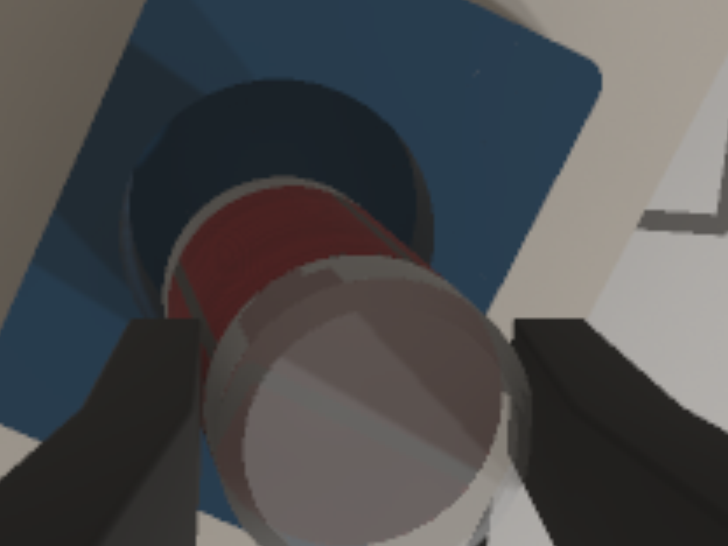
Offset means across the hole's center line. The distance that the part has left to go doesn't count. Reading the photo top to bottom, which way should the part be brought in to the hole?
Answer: Toward the top
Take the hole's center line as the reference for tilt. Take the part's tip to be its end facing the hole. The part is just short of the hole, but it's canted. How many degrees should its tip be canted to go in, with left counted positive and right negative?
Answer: -7.0°
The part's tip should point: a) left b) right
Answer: b
